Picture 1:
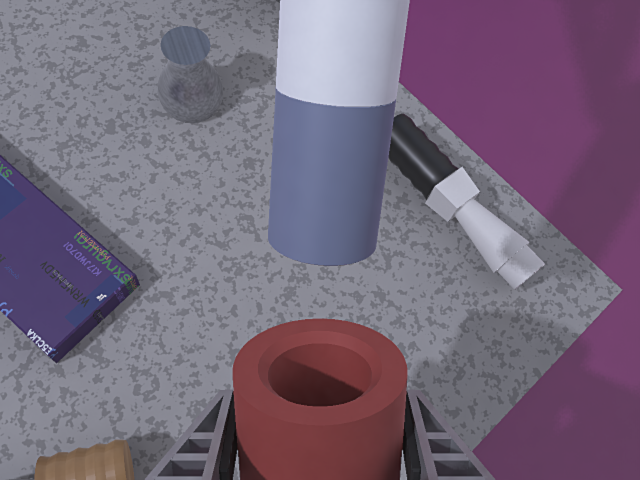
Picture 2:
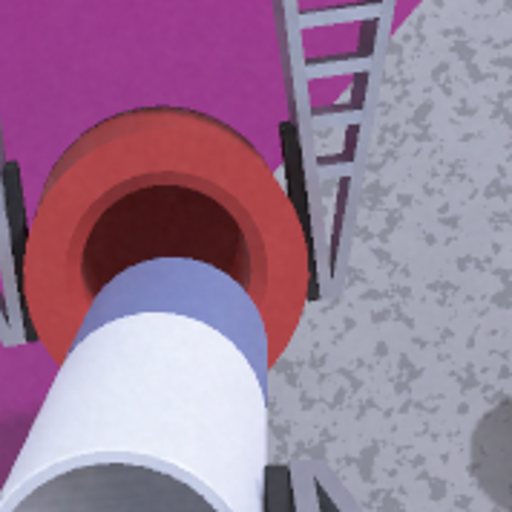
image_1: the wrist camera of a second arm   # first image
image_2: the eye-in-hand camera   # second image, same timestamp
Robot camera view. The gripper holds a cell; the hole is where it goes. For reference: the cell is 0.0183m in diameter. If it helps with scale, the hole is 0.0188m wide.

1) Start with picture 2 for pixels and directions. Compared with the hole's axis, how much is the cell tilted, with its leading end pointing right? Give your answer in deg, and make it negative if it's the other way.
5
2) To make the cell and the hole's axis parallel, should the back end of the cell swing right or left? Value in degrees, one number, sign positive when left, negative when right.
-5
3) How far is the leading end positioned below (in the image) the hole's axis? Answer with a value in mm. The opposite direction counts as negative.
3.2
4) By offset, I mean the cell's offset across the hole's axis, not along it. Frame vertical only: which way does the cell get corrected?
Toward the top
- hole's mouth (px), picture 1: (319, 365)
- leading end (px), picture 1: (322, 241)
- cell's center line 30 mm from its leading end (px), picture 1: (339, 60)
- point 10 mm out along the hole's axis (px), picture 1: (319, 317)
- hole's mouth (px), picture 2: (166, 272)
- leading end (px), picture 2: (173, 350)
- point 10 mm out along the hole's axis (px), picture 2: (168, 290)
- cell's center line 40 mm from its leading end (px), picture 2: (144, 473)
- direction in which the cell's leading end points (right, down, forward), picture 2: [0.05, -0.06, 1.00]
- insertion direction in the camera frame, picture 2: [-0.04, -0.06, 1.00]
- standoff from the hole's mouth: 23.1 mm
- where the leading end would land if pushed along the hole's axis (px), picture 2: (167, 302)
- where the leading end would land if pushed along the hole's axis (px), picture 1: (321, 354)
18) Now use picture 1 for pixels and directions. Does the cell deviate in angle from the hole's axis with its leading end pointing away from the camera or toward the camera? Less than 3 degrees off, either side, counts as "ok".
ok
